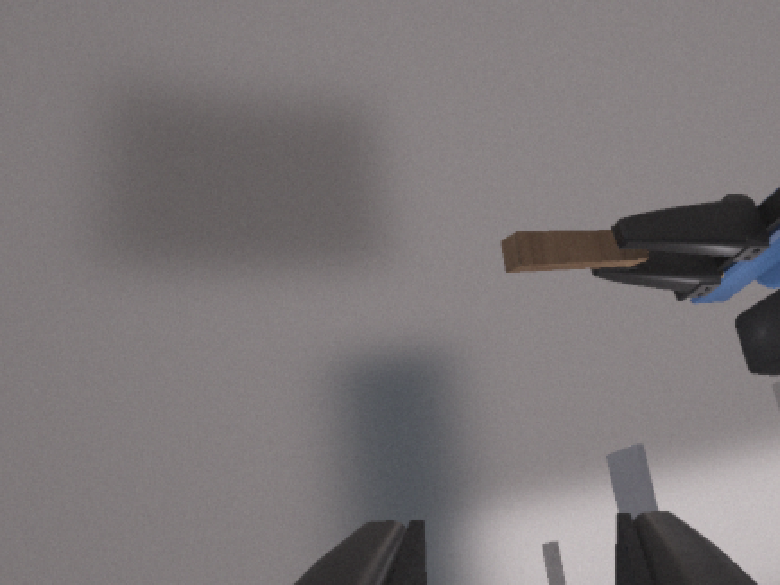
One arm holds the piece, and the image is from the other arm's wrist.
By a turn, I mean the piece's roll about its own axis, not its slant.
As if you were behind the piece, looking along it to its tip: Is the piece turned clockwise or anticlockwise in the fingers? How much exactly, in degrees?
17 deg anticlockwise

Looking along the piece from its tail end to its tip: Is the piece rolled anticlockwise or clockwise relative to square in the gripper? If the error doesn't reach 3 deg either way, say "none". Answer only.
Anticlockwise

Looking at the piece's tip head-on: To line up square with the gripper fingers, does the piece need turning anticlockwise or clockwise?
Anticlockwise
